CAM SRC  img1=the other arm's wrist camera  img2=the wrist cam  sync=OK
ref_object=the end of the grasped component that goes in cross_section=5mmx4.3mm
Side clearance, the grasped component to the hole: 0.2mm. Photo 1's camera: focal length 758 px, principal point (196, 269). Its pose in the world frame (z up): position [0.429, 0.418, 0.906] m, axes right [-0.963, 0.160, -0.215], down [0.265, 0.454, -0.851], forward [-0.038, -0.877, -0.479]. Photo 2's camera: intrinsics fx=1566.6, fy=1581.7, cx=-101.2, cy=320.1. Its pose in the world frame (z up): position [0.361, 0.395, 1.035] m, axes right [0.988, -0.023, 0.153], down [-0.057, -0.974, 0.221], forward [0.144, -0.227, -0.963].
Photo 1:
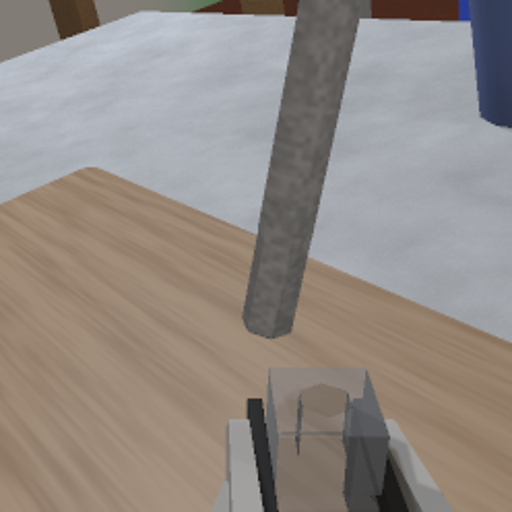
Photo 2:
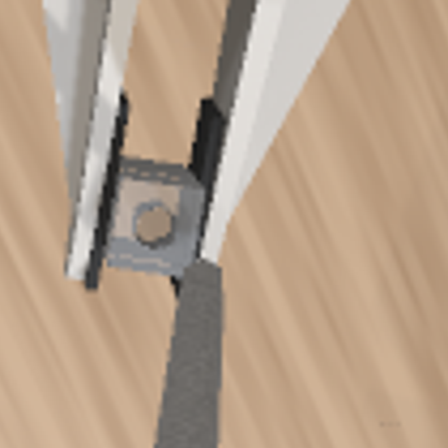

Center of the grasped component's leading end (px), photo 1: (265, 327)
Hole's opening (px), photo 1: (325, 399)
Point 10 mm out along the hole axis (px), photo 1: (334, 308)
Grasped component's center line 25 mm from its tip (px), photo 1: (318, 65)
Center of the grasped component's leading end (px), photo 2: (202, 278)
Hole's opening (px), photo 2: (156, 228)
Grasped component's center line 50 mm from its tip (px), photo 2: (189, 410)
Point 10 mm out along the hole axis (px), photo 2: (164, 244)
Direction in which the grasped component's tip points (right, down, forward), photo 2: [0.21, -0.25, 0.95]
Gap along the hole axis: 5.6 mm
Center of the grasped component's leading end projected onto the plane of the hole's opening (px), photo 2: (197, 268)
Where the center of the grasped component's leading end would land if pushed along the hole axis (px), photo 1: (263, 375)
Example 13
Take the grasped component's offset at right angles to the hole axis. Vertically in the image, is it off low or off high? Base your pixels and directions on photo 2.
Low
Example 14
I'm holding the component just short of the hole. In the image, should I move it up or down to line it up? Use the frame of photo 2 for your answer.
up
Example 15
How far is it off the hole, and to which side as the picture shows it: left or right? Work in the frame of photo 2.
5.0 mm to the right
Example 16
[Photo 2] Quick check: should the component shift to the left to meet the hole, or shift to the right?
It should shift to the left.
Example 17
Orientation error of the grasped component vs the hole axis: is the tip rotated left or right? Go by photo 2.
Right
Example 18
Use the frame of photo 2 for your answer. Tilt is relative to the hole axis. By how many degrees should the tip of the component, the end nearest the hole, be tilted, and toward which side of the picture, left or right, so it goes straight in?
8° to the left
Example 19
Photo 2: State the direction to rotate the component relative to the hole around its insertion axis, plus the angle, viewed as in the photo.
clockwise, 8°
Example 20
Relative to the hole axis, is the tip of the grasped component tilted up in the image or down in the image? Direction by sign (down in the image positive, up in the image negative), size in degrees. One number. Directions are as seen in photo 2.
-1
